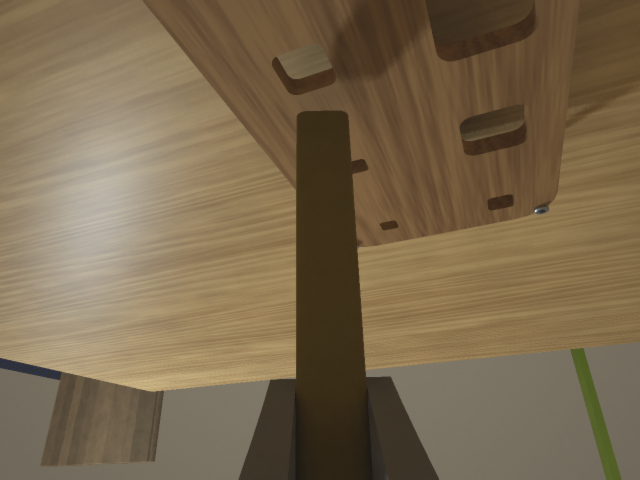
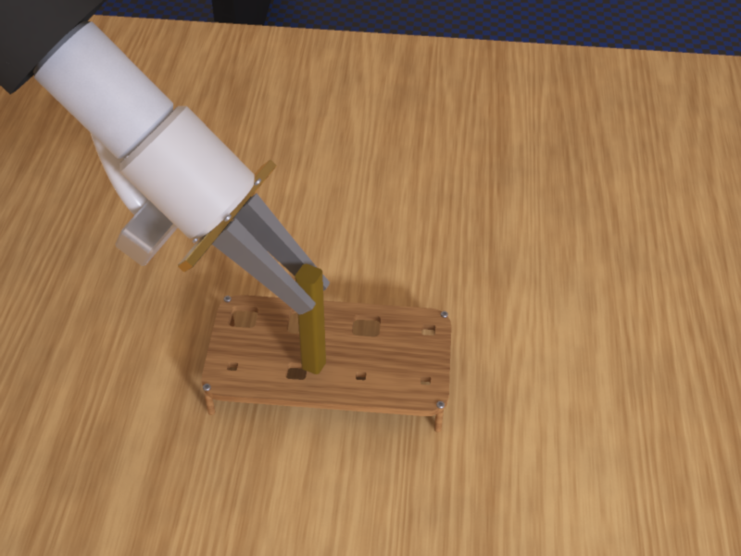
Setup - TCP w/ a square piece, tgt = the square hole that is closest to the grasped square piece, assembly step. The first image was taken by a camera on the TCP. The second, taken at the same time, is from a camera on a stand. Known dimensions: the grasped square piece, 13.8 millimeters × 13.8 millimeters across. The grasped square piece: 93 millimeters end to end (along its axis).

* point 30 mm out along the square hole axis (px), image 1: (305, 165)
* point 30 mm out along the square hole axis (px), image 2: (294, 344)
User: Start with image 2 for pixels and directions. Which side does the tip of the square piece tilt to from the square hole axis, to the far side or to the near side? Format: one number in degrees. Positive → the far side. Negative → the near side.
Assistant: 0
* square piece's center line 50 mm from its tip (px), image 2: (311, 318)
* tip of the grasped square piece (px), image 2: (313, 364)
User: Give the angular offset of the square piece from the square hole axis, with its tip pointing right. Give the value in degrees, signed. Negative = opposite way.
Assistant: 0
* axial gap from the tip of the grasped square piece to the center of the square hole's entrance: 9.3 mm
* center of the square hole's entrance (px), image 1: (304, 71)
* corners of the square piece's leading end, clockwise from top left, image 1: (295, 111), (349, 110), (346, 144), (298, 145)
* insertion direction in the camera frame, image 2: [-0.01, 0.66, 0.75]
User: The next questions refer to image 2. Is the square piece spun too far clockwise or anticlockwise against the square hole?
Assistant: clockwise
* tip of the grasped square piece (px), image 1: (322, 128)
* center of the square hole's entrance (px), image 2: (296, 371)
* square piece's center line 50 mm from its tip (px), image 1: (328, 303)
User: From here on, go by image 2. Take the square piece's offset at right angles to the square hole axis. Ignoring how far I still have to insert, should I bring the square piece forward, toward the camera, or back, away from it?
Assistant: I should bring it back.
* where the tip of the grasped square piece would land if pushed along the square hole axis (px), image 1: (321, 103)
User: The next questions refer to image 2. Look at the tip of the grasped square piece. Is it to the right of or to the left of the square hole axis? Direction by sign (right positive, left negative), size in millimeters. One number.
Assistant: +12.1
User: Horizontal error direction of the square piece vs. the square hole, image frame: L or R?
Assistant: R
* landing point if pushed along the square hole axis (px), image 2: (314, 372)
